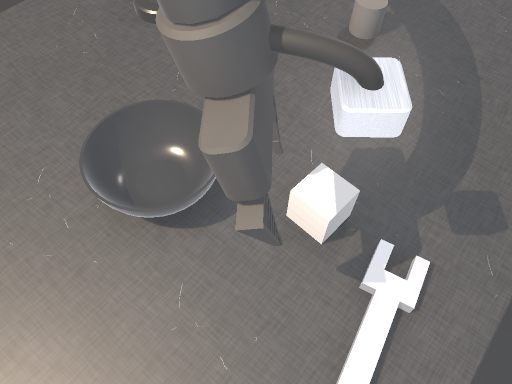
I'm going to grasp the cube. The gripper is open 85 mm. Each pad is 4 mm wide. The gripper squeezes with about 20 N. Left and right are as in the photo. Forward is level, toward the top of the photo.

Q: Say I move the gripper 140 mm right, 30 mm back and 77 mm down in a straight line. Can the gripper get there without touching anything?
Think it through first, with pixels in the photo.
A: Path of the gripper's tip: (278, 194) to (419, 265)
Height above the table: 99 mm to 21 mm
Nothing is in the way.
Answer: Yes
